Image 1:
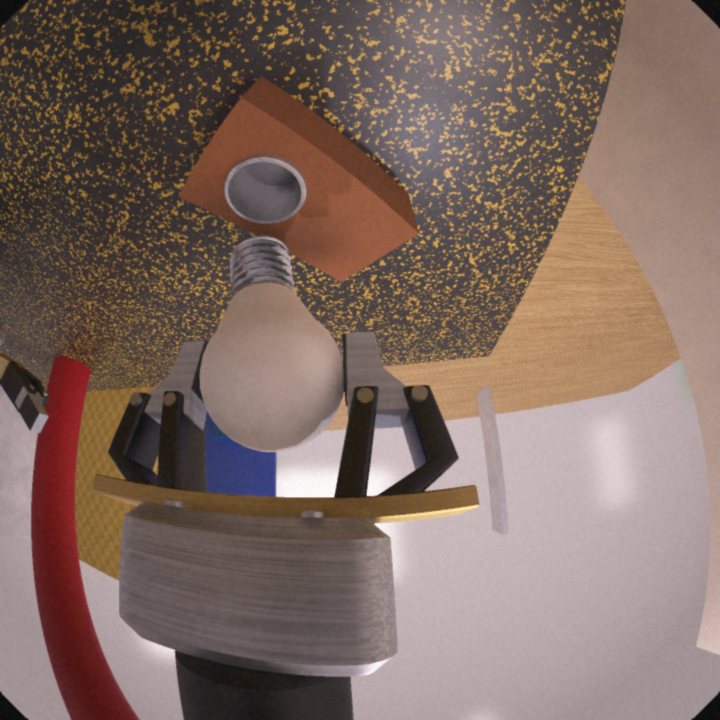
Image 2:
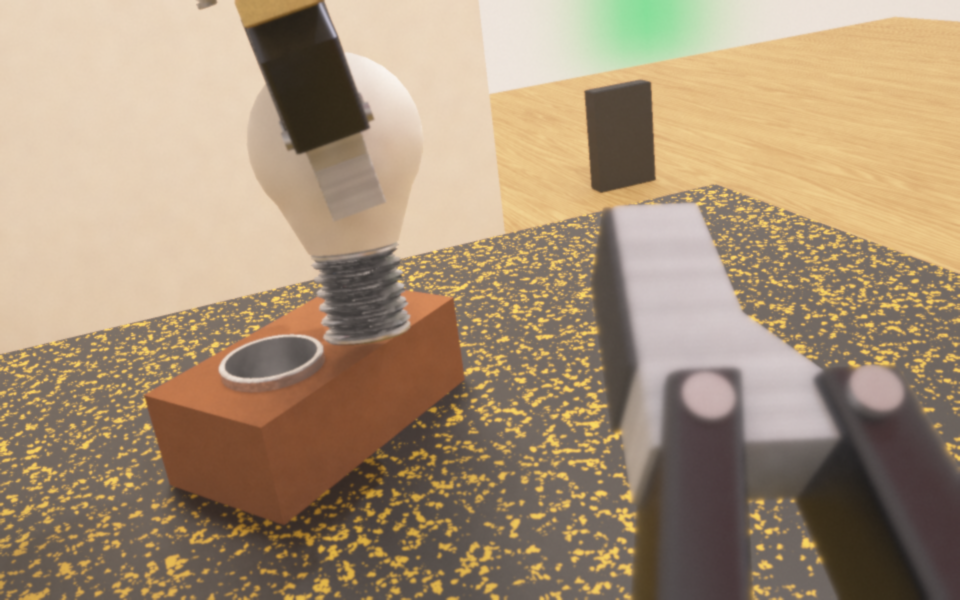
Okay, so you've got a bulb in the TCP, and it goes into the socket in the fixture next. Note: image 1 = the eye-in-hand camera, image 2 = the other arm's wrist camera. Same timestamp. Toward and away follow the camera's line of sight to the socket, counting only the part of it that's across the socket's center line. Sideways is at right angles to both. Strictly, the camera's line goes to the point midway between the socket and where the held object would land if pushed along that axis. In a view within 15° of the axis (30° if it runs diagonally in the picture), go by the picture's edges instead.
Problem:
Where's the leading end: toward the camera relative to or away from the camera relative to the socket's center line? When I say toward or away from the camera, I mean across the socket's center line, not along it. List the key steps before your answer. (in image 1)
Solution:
Image 1: leading end at [260, 256], socket at [264, 193]
Image 2: leading end at [368, 334], socket at [271, 356]
Let g be the gap along the axis, d the offset away from image 1's camera, and s the offset to the right in image 1
s ≈ 4.4 mm
In image 1 it looks 26.3 mm out along the axis: 0.59 g + 0.81 d - 0.03 s = 26.3
In image 2 it looks 0.1 mm out along the axis: 0.92 g - 0.19 d + 0.36 s = 0.1
Solving: g = 4.5 mm, d = 29.4 mm
Answer: away
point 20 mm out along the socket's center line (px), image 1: [254, 228]
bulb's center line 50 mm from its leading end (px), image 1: [270, 362]
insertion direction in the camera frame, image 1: [-0.05, -0.91, 0.41]
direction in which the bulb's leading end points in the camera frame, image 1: [-0.24, -0.90, 0.37]
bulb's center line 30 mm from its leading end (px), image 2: [351, 232]
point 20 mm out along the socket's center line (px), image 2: [257, 294]
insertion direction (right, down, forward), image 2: [0.12, 0.92, 0.38]
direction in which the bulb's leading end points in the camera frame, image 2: [0.14, 0.97, 0.20]
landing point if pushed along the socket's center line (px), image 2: [370, 347]
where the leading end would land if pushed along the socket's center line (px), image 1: [261, 249]
